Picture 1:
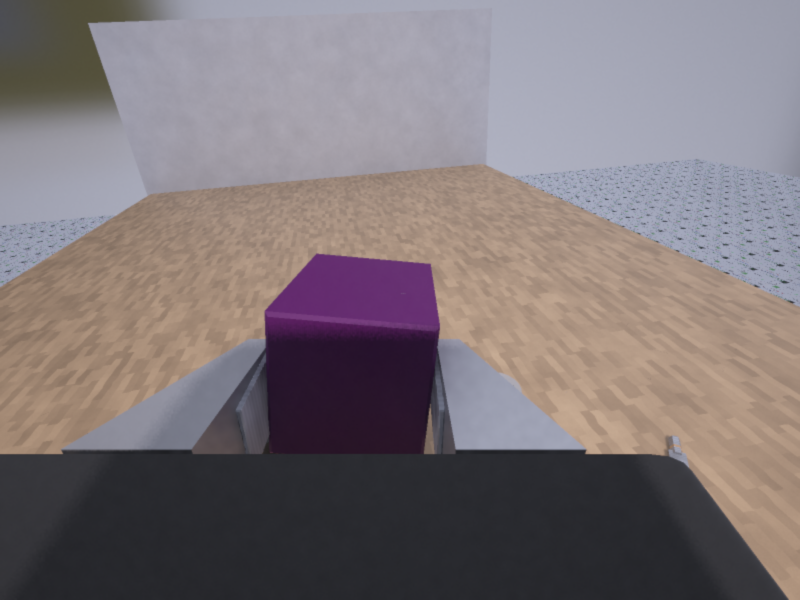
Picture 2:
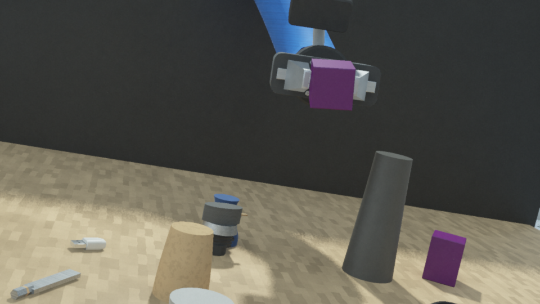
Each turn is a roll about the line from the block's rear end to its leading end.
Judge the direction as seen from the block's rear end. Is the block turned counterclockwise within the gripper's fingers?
No
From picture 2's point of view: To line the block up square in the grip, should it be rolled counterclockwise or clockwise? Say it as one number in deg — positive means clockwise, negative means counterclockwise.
5.0
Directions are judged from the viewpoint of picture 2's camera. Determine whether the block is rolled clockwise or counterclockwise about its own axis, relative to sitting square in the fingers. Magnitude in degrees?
Counterclockwise, 5.0°
